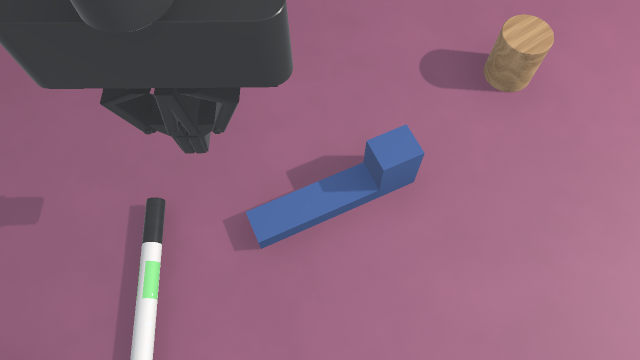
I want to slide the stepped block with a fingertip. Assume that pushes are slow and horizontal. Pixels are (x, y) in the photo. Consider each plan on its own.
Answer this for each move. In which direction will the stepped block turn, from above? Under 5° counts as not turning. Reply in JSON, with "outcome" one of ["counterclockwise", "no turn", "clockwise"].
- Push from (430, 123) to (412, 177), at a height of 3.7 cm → {"outcome": "clockwise"}
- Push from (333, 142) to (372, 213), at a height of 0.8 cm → {"outcome": "clockwise"}
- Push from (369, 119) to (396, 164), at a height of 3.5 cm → {"outcome": "clockwise"}
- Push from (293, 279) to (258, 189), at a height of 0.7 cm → {"outcome": "clockwise"}
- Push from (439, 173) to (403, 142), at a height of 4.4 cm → {"outcome": "counterclockwise"}
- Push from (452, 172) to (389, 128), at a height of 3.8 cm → {"outcome": "counterclockwise"}
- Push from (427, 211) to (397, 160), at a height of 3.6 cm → {"outcome": "counterclockwise"}
